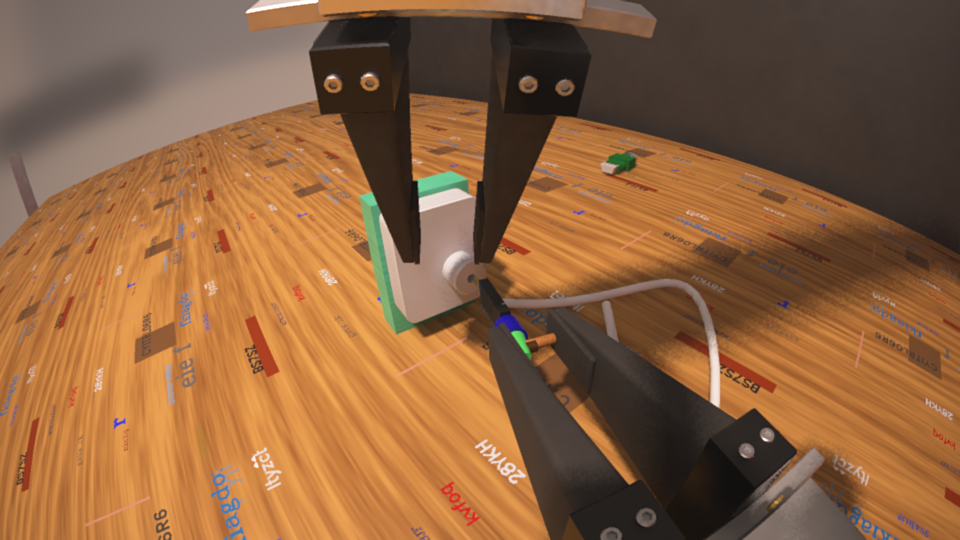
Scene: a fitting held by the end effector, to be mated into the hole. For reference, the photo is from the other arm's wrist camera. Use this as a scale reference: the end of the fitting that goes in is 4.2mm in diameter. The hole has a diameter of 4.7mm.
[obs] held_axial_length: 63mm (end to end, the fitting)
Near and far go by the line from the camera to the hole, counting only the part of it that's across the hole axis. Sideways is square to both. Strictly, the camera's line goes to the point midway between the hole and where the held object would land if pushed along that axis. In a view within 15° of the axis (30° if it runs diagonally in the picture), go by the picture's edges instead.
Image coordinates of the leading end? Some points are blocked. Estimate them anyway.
(477, 280)
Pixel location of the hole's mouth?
(471, 278)
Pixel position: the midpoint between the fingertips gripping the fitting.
(525, 331)
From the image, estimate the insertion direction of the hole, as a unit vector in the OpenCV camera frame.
[-0.54, -0.43, 0.73]
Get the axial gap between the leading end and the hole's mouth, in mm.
3.6
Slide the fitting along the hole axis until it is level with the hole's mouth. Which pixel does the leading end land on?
(472, 276)
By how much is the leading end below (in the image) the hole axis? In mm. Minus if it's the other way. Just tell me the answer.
-1.1
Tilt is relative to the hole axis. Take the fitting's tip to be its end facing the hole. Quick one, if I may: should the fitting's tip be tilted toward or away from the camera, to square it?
Toward
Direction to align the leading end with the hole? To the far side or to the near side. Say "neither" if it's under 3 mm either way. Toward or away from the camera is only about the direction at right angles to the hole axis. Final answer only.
neither
